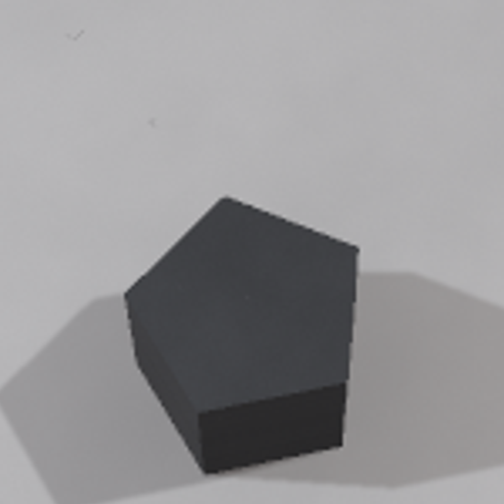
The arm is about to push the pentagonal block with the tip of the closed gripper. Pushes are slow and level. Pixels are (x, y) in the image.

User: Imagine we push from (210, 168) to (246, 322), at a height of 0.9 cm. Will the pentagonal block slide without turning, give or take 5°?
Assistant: Yes.
